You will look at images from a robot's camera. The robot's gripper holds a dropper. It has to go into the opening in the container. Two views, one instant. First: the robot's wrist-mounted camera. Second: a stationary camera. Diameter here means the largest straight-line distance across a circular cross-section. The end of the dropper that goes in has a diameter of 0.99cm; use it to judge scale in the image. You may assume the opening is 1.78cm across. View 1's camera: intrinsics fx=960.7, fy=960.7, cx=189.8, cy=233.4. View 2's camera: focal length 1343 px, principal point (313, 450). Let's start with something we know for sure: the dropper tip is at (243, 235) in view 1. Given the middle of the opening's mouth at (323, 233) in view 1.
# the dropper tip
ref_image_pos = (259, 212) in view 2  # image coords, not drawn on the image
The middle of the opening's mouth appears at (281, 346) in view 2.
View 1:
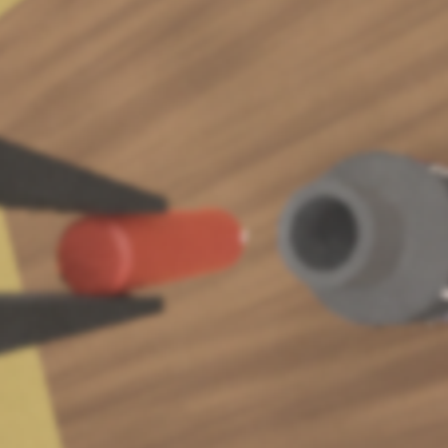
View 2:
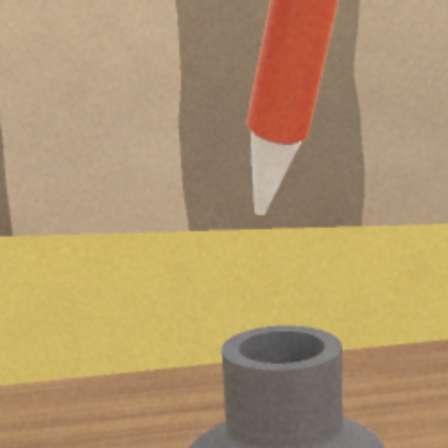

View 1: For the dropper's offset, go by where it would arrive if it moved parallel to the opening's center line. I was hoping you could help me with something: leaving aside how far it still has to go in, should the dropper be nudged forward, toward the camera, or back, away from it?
forward

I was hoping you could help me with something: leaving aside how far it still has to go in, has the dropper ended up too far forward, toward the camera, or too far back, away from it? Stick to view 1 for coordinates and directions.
back

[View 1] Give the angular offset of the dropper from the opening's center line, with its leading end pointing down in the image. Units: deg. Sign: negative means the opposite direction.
-4

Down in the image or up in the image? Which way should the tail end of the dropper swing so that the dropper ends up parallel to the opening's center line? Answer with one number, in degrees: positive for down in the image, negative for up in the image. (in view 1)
-4

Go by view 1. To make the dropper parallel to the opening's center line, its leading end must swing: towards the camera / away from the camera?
Towards

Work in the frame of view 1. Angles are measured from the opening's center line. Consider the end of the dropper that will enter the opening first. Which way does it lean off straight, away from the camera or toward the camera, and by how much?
Away from the camera, 15°

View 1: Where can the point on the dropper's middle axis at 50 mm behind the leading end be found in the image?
(143, 250)

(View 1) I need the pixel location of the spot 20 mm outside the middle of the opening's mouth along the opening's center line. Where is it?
(277, 229)

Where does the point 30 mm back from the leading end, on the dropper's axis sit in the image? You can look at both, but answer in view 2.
(291, 63)

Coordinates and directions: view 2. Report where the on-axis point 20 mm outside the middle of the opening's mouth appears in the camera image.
(278, 253)

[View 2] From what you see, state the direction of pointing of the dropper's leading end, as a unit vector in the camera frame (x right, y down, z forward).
[-0.21, 0.81, 0.54]

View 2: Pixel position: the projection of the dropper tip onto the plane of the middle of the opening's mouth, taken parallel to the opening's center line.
(265, 349)

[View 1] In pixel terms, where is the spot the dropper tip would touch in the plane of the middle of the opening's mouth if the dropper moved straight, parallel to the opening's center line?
(311, 241)

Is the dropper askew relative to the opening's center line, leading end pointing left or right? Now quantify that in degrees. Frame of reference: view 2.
Left, 13°

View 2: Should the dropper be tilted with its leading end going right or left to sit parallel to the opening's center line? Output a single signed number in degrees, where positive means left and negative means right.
-13
